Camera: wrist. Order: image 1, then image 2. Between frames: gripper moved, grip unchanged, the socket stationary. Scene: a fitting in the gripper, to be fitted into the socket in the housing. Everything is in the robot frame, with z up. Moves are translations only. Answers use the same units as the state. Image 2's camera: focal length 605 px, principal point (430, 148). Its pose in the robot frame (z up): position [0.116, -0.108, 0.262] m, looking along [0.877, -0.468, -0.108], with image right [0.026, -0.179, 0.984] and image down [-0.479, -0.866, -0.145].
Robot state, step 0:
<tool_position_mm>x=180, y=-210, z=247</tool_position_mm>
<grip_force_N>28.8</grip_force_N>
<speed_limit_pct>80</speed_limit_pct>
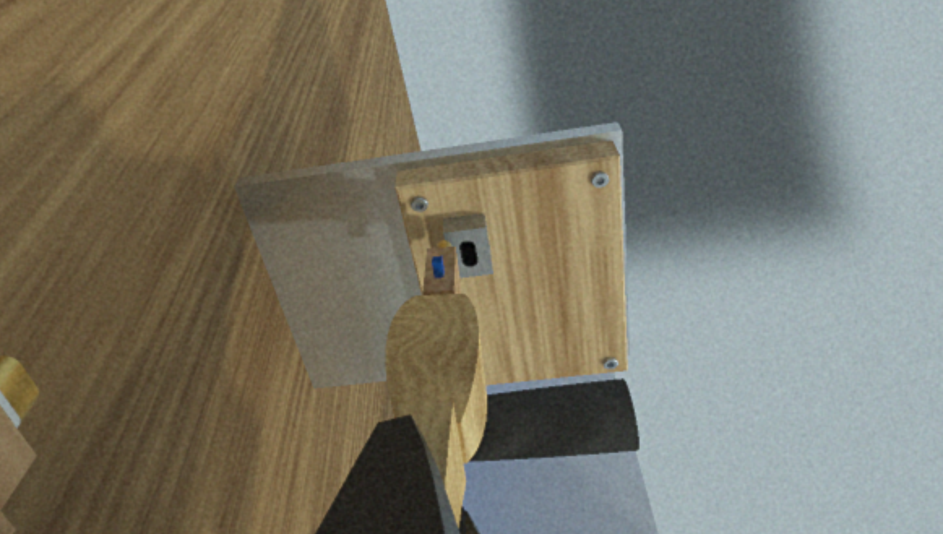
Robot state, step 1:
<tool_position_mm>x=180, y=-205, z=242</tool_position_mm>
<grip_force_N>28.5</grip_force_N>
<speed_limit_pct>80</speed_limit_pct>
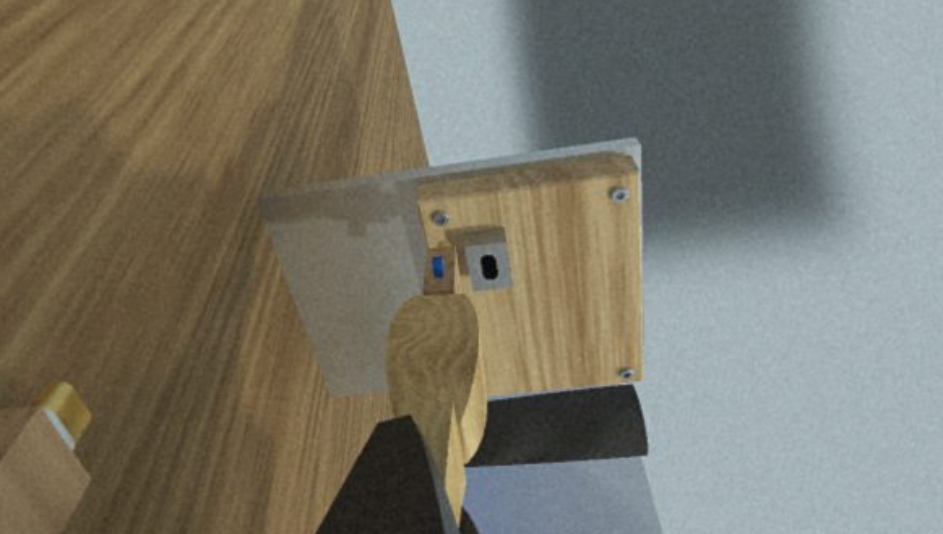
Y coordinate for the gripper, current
-205 mm
